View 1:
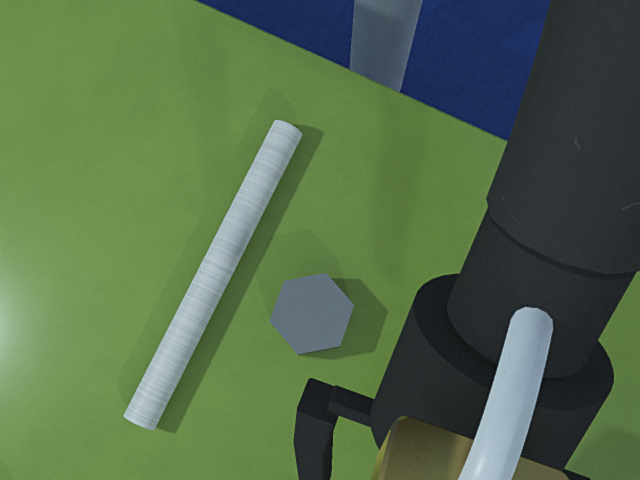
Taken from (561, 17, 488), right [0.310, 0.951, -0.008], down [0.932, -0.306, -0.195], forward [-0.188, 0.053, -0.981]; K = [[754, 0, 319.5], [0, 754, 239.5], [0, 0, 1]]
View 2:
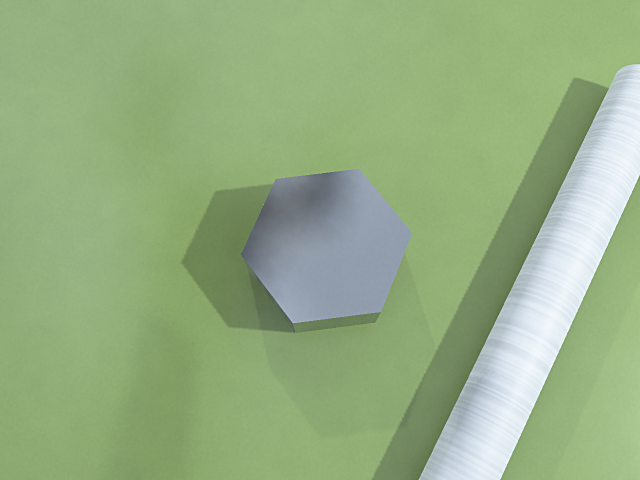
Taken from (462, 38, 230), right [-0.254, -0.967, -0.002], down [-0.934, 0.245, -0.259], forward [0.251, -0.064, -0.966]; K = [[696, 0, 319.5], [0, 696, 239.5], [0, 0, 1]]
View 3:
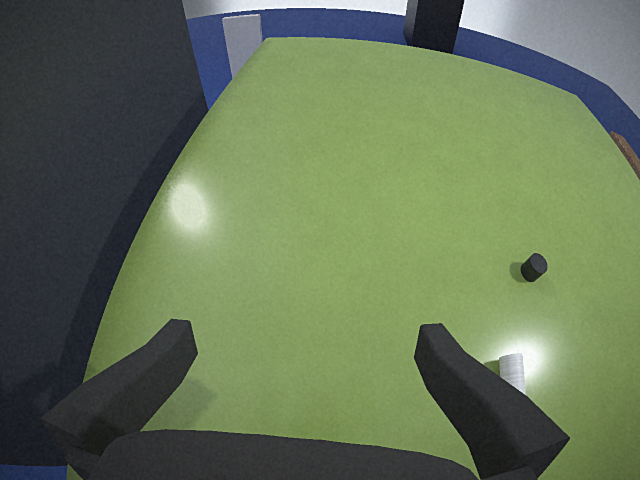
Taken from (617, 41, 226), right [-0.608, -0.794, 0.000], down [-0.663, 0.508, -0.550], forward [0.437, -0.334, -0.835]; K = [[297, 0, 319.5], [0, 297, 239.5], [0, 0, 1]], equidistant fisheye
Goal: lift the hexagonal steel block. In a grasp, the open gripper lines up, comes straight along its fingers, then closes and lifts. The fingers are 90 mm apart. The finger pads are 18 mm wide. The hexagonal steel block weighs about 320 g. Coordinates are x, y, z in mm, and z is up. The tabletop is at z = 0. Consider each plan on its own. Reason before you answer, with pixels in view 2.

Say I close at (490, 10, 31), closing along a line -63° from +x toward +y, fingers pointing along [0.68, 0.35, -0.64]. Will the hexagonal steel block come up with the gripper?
Open fingertips: (274, 410) and (502, 204)
Their height above the table: 31 mm
Way in: clear.
Between the pads: nothing. They close 6 mm short of it.
Answer: No.

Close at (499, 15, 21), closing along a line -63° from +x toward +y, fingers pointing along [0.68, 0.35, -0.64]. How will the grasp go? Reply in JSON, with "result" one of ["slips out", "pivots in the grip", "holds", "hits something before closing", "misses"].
Open fingertips: (253, 385) and (469, 192)
Their height above the table: 21 mm
Way in: clear.
The fingers overlap it by 8 mm from their tips.
They meet a corner or a slope.
That's too steep for friction to hold.
Answer: {"result": "slips out"}

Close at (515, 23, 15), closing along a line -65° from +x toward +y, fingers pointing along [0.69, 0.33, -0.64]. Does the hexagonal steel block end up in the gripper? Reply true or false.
Open fingertips: (213, 337) and (429, 161)
Their height above the table: 15 mm
Way in: clear.
The fingers overlap it by 22 mm from their tips.
Width at the pads: 46 mm
Once gripped, the pads press on it head-on.
Weight: about 320 g
Center of mass: (326, 252)
The pads can hold that.
Answer: true

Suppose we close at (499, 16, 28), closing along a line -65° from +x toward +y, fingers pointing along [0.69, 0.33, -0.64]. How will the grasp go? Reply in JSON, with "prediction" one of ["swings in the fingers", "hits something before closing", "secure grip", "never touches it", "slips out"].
Open fingertips: (243, 381) and (474, 188)
Their height above the table: 28 mm
Way in: clear.
The fingers overlap it by 1 mm from their tips.
They meet a corner or a slope.
That's too steep for friction to hold.
Answer: {"prediction": "slips out"}
